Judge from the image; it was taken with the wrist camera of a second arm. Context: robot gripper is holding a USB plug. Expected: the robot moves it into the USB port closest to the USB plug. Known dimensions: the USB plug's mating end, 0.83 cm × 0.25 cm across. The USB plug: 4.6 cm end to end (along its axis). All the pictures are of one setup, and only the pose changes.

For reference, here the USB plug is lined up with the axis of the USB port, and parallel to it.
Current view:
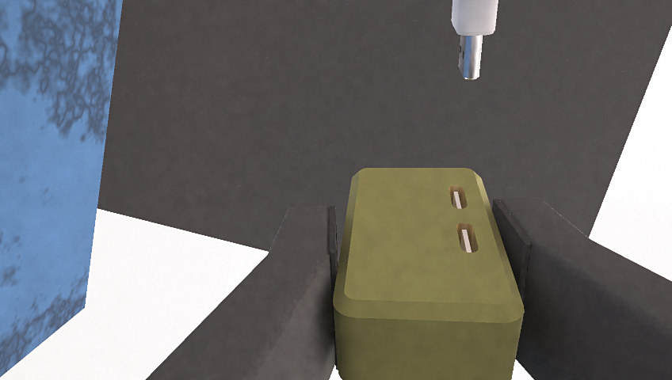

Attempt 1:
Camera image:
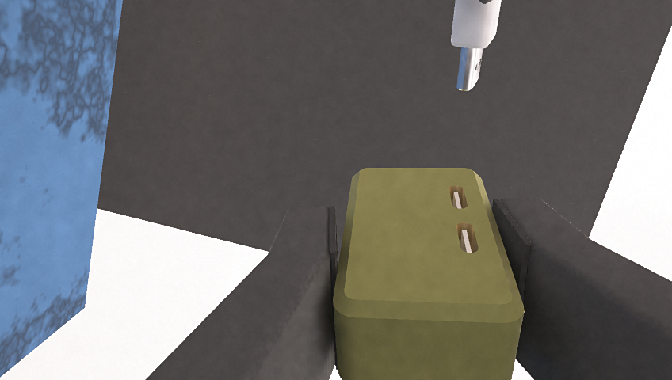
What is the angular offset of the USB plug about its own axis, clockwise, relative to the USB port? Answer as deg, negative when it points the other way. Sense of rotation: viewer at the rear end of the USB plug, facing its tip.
18
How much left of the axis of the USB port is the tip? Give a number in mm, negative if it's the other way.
0
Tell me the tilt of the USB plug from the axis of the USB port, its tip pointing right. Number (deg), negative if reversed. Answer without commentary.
-3
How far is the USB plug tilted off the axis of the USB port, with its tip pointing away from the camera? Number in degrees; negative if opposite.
0
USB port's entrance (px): [457, 196]
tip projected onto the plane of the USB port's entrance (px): [458, 196]
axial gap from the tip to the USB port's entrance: 22 mm

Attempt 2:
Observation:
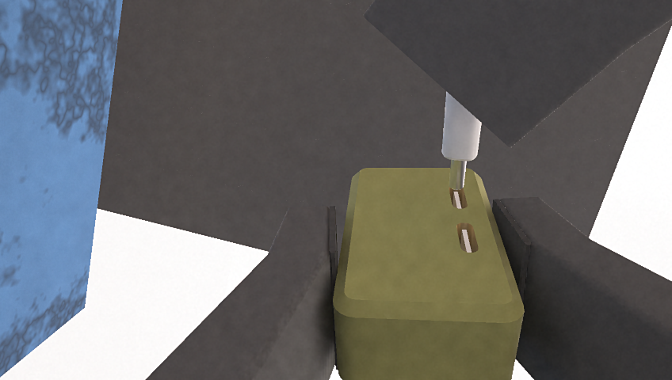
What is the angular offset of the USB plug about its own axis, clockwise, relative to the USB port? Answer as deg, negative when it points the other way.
10
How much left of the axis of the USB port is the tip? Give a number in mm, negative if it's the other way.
0
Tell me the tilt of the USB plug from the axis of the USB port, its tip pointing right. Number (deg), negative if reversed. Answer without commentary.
-1
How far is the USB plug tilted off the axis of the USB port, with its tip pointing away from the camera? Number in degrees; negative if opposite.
10
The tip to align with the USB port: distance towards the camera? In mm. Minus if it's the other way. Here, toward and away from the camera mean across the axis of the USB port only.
-2
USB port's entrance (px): [457, 196]
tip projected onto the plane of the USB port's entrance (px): [455, 203]
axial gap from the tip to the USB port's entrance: 6 mm

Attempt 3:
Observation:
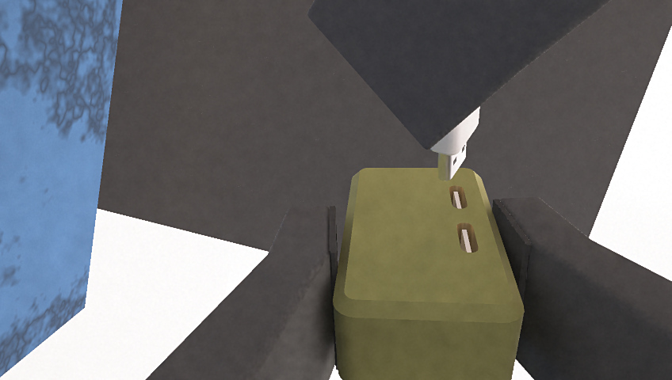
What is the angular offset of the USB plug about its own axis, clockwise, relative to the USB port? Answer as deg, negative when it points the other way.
28
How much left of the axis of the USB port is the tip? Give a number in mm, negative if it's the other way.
1
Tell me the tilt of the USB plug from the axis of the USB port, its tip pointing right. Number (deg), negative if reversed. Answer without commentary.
1
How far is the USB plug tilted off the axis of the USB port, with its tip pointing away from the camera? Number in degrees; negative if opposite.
14
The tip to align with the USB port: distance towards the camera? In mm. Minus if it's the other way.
-1
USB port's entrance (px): [457, 196]
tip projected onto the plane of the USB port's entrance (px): [449, 199]
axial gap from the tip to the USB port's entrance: 7 mm
